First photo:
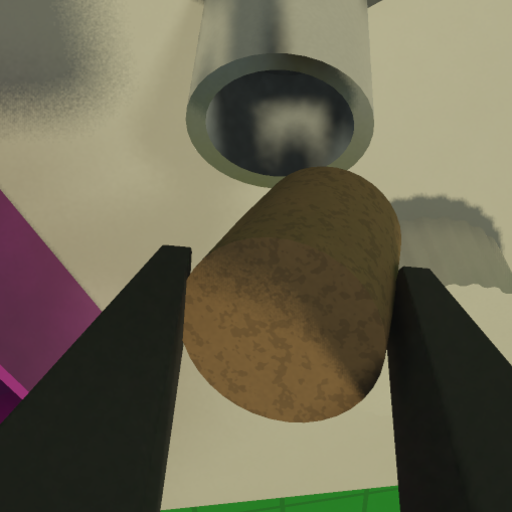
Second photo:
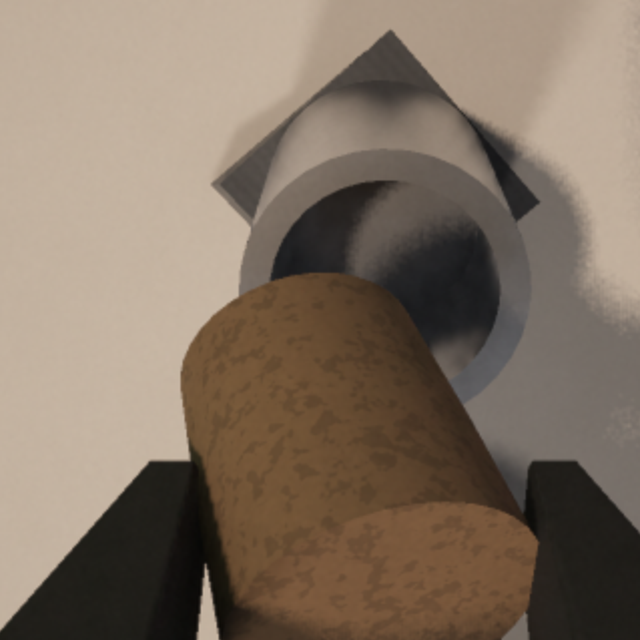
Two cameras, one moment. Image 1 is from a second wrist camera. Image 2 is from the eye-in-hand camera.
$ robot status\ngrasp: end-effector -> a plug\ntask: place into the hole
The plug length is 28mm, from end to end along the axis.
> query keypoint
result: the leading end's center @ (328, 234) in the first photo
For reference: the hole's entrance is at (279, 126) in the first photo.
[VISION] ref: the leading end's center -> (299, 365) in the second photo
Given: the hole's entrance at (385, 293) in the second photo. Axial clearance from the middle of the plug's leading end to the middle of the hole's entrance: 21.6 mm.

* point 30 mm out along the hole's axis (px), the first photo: (272, 274)
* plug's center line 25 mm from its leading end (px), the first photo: (284, 322)
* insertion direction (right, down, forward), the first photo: [0.03, -0.75, 0.67]
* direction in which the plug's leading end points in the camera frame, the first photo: [0.25, -0.37, 0.89]
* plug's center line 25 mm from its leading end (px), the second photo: (376, 585)
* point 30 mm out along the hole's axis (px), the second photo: (390, 405)
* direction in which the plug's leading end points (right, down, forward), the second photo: [-0.28, -0.68, 0.68]
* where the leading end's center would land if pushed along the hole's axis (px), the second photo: (308, 290)
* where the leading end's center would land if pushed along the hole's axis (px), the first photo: (328, 133)
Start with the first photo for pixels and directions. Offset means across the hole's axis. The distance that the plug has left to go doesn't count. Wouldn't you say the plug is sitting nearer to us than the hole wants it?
No
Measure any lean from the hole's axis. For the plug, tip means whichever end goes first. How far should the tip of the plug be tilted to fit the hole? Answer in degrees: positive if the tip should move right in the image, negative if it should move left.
-14°
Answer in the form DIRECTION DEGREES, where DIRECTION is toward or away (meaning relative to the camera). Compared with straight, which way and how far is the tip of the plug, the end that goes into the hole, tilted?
away 25
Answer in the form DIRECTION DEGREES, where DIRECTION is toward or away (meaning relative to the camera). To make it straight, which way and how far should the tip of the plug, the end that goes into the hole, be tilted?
toward 25
